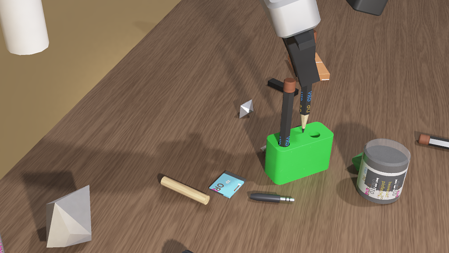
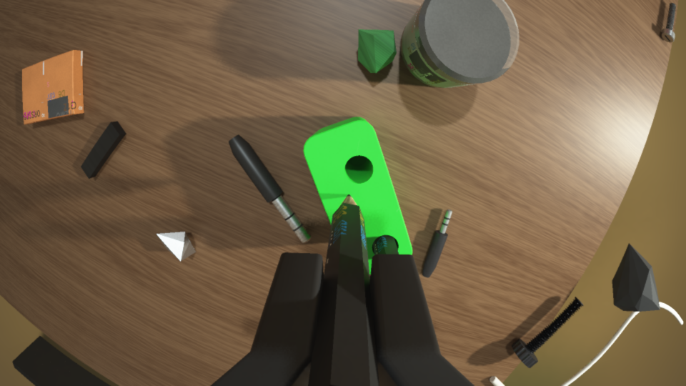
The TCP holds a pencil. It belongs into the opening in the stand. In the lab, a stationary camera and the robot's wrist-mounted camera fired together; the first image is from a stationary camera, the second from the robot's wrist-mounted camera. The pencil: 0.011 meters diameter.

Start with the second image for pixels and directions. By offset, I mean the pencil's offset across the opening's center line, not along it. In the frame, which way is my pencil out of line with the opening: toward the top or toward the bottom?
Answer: bottom
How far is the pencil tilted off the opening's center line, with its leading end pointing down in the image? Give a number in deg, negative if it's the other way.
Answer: -2
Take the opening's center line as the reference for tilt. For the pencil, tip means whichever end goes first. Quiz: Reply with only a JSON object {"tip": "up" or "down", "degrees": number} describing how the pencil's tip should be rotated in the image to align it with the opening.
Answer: {"tip": "down", "degrees": 2}
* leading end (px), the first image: [302, 132]
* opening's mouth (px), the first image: [314, 134]
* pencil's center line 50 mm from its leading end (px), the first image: [306, 89]
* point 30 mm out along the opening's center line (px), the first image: [317, 109]
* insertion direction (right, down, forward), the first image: [-0.02, 0.83, 0.56]
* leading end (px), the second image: [349, 195]
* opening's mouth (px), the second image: [359, 169]
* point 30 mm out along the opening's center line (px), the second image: [361, 188]
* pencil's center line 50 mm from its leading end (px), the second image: [347, 252]
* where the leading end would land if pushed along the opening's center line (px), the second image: [349, 195]
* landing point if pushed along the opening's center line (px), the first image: [302, 132]
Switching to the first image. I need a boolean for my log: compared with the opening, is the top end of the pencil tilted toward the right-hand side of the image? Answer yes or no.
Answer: no
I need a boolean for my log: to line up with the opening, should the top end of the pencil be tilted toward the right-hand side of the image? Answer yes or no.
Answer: yes
